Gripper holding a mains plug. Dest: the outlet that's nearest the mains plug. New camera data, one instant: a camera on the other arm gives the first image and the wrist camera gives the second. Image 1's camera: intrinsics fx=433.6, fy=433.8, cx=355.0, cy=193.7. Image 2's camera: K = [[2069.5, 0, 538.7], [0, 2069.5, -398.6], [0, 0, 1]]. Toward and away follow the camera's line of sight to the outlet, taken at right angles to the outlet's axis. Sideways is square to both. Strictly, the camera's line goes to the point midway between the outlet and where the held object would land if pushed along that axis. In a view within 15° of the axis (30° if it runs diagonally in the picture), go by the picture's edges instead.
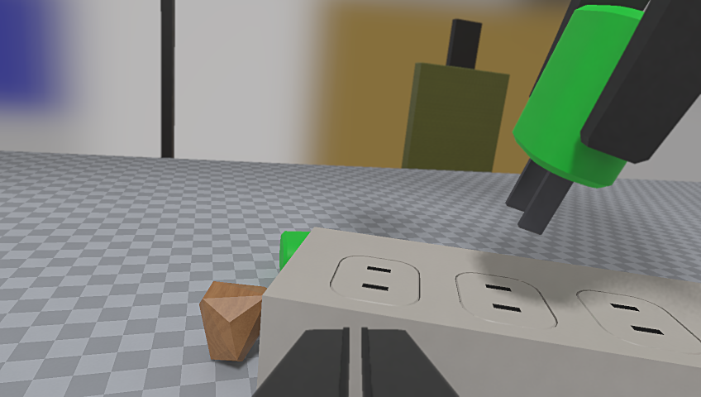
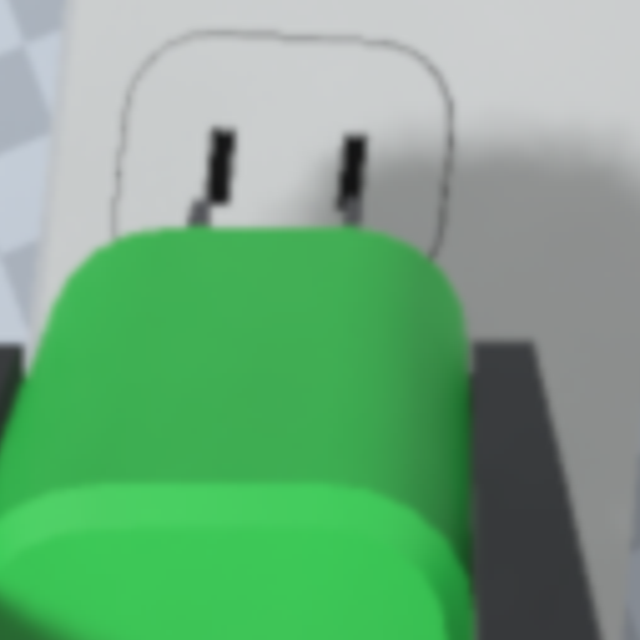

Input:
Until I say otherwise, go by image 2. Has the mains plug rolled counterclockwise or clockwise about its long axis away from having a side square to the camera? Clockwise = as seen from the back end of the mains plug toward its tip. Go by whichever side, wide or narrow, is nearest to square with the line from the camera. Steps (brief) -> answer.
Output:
Across its tip, its midline runs from [193, 232] to [363, 232]
Square to the camera, that would run from [193, 220] to [362, 243]
So it's rolled about 9° counterclockwise
So: counterclockwise

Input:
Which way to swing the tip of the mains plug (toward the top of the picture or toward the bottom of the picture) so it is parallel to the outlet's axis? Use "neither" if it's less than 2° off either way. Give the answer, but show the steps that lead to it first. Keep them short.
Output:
Tip at [278, 232]
50 mm back along its center line: [212, 634]
If it were straight, that would be at [369, 439]
The difference has a component of 194.9 px toward the bottom of the picture
At about 16.93 px/mm, that's 194.9 / 16.93 = 11.5 mm
Its back end leans asin(11.5 / 50) = 13° that way, so its tip points toward the top of the picture
So: down

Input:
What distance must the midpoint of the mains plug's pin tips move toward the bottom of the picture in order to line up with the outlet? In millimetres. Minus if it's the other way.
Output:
+0.4

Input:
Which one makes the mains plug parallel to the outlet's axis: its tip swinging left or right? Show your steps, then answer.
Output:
Tip at [278, 232]
50 mm back along its center line: [212, 634]
If it were straight, that would be at [369, 439]
The difference has a component of 152.2 px left
At about 16.67 px/mm, that's 152.2 / 16.67 = 9.1 mm
Its back end leans asin(9.1 / 50) = 10° that way, so its tip points right
So: left

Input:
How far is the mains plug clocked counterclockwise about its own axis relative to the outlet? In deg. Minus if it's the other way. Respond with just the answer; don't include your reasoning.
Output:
+6

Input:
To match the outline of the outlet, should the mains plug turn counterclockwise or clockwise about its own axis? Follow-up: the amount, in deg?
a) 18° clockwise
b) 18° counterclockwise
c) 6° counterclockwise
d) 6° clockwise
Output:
d
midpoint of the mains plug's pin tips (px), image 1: [521, 218]
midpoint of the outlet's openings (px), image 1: [502, 297]
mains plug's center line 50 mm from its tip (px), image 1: [630, 30]
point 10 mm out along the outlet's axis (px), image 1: [508, 265]
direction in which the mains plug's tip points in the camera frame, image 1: [-0.32, 0.85, 0.41]
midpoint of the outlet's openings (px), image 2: [286, 169]
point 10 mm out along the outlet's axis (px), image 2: [299, 194]
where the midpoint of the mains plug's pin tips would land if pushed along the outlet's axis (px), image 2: [249, 167]
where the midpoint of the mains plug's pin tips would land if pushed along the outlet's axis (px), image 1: [504, 303]

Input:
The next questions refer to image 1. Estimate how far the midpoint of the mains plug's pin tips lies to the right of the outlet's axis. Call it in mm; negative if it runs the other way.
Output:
+0.9

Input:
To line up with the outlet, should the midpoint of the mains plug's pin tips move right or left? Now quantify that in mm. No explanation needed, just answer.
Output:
left, 0.9 mm
